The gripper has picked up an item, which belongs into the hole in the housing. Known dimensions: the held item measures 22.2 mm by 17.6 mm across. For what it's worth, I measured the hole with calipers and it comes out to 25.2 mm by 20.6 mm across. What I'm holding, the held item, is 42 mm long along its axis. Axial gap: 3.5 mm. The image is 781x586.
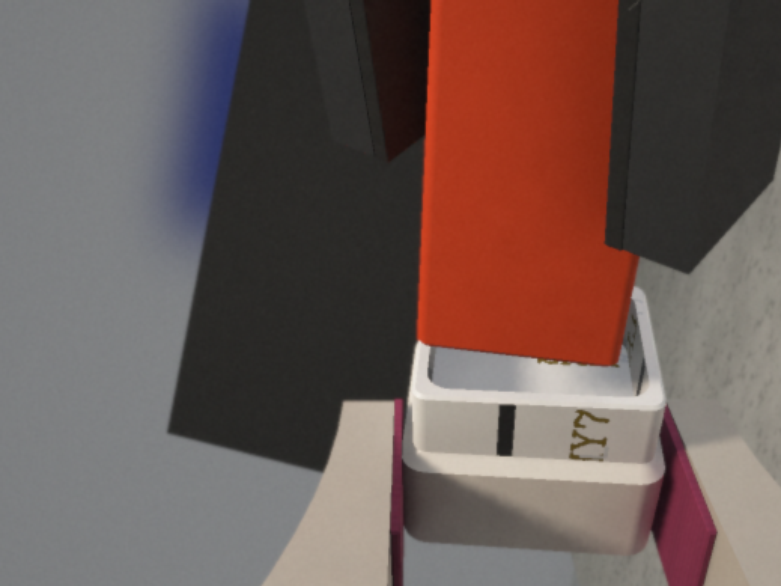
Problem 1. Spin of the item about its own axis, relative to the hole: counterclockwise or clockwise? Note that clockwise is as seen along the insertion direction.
clockwise
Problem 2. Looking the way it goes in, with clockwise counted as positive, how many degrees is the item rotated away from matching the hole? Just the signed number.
+4
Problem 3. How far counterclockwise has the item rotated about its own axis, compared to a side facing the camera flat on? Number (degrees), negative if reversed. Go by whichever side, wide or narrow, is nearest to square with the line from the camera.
0
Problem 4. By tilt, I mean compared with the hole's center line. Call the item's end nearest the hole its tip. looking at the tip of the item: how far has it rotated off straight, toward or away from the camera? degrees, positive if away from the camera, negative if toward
-5°
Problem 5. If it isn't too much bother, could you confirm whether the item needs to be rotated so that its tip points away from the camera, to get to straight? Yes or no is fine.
Yes
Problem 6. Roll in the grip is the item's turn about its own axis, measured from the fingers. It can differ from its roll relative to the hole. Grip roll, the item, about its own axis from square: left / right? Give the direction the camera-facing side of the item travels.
right
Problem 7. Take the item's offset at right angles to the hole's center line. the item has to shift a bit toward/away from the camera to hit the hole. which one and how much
away, 1.4 mm
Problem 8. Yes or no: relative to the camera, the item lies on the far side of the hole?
No
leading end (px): (519, 319)
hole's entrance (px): (535, 336)
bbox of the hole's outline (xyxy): [425, 284, 652, 398]
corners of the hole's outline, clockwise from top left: (437, 284), (632, 291), (652, 398), (425, 387)
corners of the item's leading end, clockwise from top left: (442, 277), (606, 295), (609, 367), (423, 345)
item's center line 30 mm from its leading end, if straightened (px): (538, 69)
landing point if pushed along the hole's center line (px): (518, 342)
